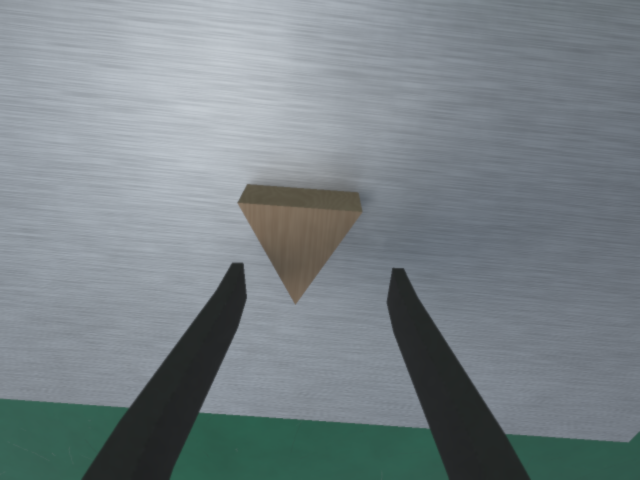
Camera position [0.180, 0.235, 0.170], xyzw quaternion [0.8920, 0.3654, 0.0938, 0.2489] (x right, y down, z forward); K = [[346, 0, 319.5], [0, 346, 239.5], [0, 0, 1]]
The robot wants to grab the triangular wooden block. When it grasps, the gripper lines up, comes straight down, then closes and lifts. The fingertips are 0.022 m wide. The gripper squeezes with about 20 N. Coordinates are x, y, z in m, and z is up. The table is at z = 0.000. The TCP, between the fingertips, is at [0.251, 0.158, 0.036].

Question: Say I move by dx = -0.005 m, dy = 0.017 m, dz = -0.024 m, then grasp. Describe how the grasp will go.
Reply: A finger hits the triangular wooden block on the way in.

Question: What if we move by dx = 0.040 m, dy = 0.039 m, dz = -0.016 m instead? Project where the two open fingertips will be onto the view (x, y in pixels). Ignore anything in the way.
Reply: [358, 263] and [492, 268]

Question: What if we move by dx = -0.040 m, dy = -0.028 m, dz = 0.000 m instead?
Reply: [143, 266] and [289, 271]

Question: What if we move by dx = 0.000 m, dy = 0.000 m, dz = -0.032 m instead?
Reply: [256, 246] and [380, 250]

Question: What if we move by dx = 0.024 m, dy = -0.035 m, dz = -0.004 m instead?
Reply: [241, 336] and [366, 341]
